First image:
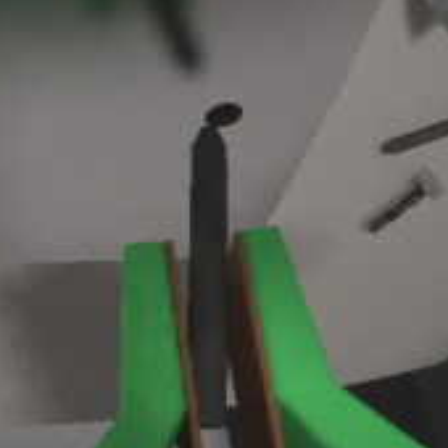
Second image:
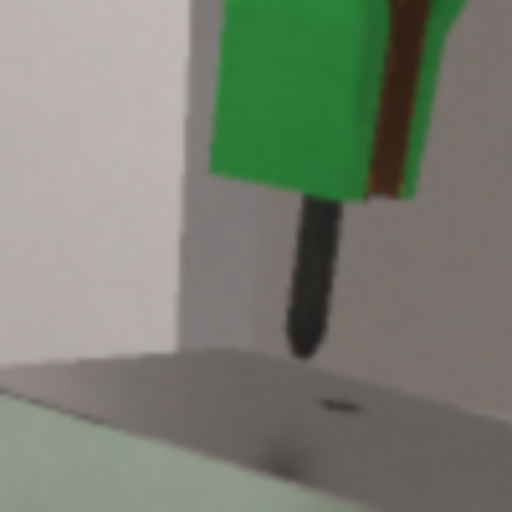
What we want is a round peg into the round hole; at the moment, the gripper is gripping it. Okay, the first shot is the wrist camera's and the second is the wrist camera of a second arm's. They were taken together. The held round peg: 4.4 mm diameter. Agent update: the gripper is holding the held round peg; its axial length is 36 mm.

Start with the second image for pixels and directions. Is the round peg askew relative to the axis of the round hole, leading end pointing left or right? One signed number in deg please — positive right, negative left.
0.8

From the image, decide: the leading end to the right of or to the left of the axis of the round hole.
Left

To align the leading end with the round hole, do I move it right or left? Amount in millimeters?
5 mm right

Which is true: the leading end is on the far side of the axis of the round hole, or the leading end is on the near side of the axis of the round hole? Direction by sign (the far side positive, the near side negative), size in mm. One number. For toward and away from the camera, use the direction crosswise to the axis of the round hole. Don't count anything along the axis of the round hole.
-1

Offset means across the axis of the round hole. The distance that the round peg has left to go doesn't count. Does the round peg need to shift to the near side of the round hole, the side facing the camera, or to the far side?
far

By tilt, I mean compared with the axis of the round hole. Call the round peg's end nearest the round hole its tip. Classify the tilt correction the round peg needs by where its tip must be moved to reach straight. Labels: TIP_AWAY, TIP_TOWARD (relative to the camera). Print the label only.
TIP_TOWARD

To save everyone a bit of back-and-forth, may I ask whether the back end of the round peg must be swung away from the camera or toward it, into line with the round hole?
Away

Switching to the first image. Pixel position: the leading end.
[208, 130]

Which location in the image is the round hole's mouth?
[223, 115]

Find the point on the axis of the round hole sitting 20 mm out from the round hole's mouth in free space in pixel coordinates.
[254, 247]

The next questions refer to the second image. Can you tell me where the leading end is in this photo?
[302, 356]

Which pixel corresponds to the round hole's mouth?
[341, 406]

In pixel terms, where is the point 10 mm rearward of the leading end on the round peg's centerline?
[314, 268]

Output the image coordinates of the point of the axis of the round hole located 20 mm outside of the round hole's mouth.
[369, 224]

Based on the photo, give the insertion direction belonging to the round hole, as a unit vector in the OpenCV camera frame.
[-0.15, 0.97, 0.17]

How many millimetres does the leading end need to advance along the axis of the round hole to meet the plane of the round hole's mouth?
5 mm

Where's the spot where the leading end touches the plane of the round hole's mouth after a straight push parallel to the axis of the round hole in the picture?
[295, 401]

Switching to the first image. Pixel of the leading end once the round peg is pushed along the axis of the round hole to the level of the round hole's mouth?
[201, 99]
